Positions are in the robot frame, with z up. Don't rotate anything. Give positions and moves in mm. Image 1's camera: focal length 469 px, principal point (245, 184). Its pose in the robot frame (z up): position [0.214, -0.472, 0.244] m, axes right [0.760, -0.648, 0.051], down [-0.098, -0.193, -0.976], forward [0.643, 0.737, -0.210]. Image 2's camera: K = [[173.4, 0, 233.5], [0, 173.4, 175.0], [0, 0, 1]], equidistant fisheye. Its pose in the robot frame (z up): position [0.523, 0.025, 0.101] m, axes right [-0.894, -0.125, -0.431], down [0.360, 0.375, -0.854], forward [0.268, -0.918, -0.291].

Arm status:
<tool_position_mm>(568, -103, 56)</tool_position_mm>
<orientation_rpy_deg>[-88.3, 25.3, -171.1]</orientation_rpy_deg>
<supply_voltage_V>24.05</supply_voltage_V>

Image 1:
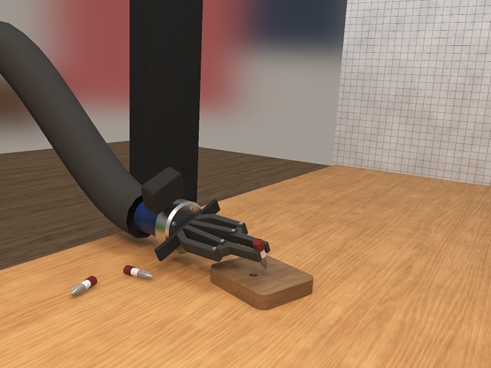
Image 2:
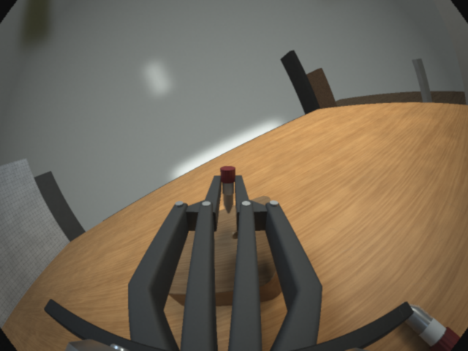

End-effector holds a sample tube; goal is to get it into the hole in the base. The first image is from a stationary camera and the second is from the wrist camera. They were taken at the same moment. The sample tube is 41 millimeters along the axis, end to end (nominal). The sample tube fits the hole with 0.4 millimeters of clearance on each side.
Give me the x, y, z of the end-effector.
(568, -103, 56)
